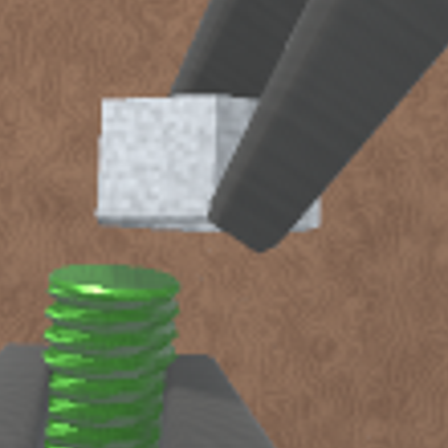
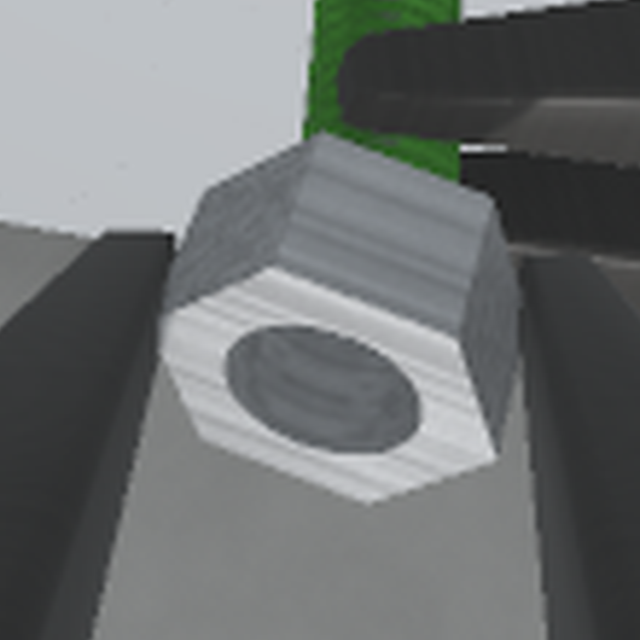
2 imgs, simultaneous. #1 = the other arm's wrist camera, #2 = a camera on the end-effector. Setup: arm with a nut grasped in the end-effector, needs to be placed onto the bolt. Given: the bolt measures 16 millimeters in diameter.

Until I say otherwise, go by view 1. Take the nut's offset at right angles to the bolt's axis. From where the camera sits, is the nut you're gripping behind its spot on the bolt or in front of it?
Behind
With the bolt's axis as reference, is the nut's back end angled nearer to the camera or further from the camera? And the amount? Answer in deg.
further, 12°
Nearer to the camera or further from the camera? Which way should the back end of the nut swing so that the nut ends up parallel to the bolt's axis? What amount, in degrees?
nearer, 12°
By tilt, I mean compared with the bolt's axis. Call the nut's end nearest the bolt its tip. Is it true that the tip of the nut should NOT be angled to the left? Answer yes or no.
no
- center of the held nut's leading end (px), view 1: (204, 226)
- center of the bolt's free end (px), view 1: (115, 276)
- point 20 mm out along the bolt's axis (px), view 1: (129, 103)
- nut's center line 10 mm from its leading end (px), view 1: (206, 142)
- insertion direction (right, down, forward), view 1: [-0.07, 0.99, -0.09]
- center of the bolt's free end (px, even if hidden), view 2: (374, 267)
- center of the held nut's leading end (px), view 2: (366, 251)
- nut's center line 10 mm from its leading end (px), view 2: (334, 352)
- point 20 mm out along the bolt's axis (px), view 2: (362, 477)
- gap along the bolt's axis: 5.9 mm
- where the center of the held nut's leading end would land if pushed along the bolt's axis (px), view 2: (370, 193)
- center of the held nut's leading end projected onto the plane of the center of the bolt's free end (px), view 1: (200, 276)
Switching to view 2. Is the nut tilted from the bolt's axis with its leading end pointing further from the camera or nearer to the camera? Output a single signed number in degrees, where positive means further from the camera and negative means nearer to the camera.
1
